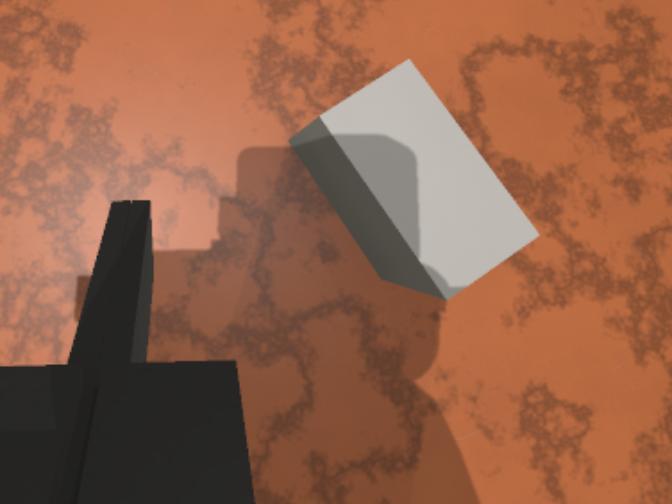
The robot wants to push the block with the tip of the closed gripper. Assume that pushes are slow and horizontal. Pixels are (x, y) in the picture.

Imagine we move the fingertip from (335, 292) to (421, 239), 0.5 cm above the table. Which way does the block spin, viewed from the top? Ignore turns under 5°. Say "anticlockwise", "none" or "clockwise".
anticlockwise
